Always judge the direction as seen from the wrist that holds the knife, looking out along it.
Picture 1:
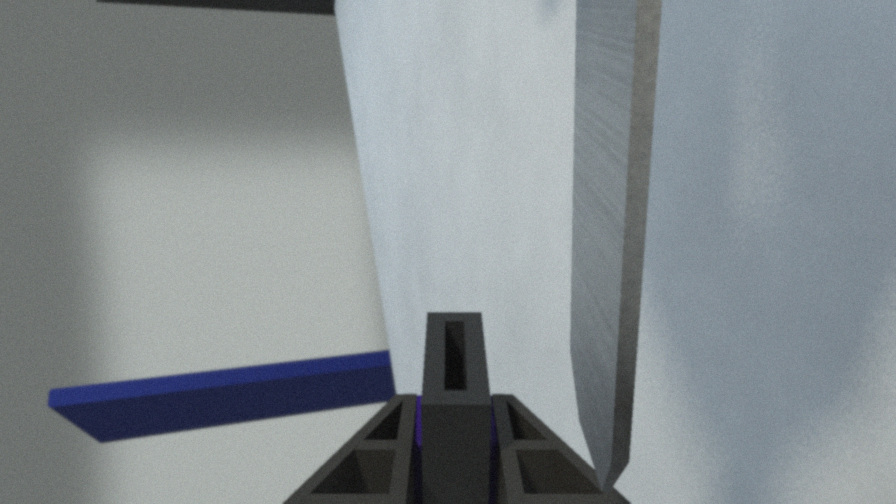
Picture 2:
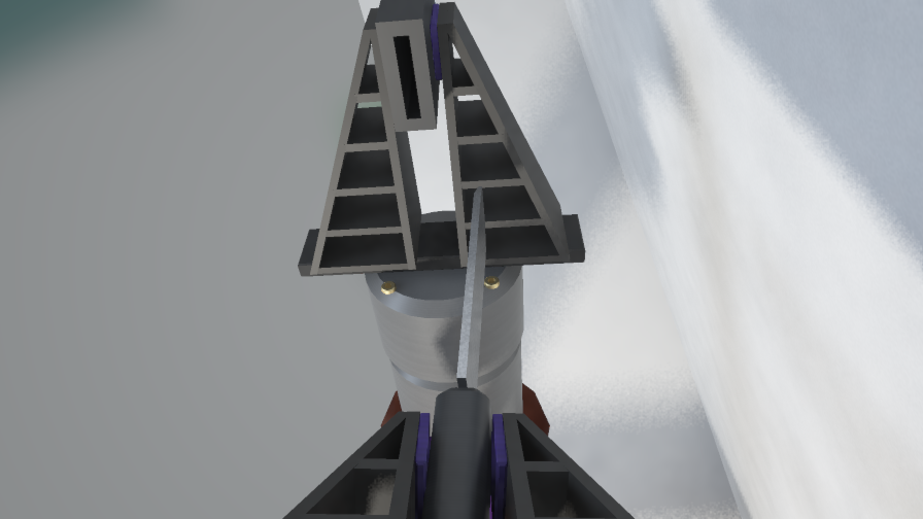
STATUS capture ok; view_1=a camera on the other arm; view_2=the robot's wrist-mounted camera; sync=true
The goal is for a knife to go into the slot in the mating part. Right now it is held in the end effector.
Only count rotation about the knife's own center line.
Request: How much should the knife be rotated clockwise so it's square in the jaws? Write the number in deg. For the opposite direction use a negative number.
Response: 6

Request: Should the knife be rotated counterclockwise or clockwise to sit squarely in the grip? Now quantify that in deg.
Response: clockwise, 6 degrees
